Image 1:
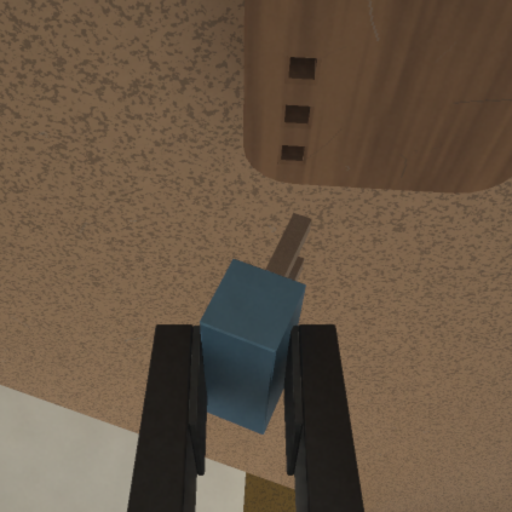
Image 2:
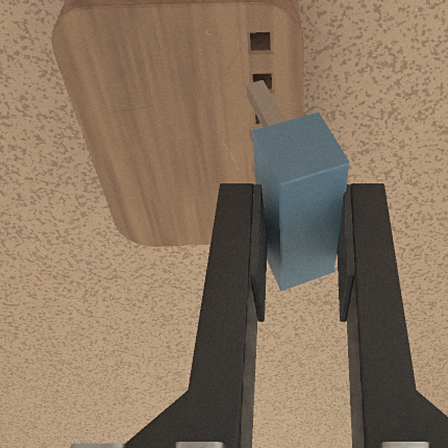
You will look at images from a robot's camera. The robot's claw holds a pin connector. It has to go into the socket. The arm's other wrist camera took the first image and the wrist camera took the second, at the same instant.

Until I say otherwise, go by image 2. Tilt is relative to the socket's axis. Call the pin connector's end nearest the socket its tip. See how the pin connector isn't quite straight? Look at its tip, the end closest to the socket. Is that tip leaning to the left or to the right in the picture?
Left
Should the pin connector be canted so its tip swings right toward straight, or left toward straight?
Right
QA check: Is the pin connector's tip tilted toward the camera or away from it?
The tip is tilted 6° toward the camera.
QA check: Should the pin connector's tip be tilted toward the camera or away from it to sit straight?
The tip should be tilted 6° away from the camera.
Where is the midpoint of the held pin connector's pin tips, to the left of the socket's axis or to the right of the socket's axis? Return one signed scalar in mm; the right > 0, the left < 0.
-1.6
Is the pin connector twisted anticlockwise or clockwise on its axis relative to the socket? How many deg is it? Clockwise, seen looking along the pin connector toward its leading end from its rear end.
0°
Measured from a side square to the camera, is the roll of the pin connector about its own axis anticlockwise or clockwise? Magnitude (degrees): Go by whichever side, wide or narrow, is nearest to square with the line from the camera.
17° clockwise
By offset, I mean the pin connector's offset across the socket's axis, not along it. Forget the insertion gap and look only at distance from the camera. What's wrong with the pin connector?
Too close to the camera.
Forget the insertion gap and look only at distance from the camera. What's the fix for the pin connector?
Move it away from the camera.
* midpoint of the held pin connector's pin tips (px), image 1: (295, 260)
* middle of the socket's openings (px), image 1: (297, 117)
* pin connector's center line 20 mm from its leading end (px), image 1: (257, 339)
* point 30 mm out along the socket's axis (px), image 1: (291, 241)
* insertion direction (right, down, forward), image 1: [0.06, -0.93, 0.35]
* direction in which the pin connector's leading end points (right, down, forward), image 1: [0.39, -0.82, 0.42]
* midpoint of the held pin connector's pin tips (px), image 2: (257, 130)
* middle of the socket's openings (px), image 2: (262, 83)
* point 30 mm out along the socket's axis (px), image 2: (264, 157)
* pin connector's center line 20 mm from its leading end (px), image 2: (290, 195)
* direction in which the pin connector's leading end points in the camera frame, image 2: [-0.39, -0.75, 0.53]
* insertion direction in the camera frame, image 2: [-0.06, -0.74, 0.67]
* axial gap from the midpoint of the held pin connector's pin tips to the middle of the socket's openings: 29.5 mm
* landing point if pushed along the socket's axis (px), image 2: (255, 57)
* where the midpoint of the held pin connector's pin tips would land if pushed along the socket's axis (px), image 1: (300, 143)
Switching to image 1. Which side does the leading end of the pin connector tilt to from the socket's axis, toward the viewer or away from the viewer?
away
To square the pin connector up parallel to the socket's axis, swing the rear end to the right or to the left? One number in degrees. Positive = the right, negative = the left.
19
